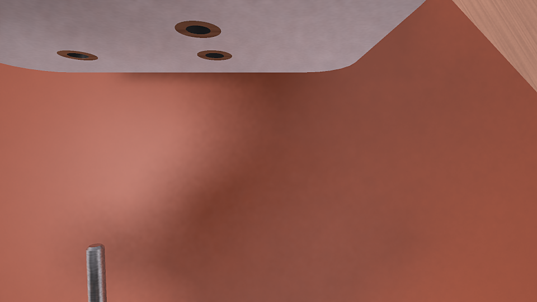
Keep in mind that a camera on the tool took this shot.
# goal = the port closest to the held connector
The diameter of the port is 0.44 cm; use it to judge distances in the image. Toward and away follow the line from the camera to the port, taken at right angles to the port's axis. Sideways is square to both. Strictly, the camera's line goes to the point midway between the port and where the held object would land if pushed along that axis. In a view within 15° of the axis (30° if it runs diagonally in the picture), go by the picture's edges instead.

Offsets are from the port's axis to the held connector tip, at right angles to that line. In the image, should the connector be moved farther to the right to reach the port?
No
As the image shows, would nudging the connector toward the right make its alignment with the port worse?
Yes
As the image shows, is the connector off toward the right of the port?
Yes
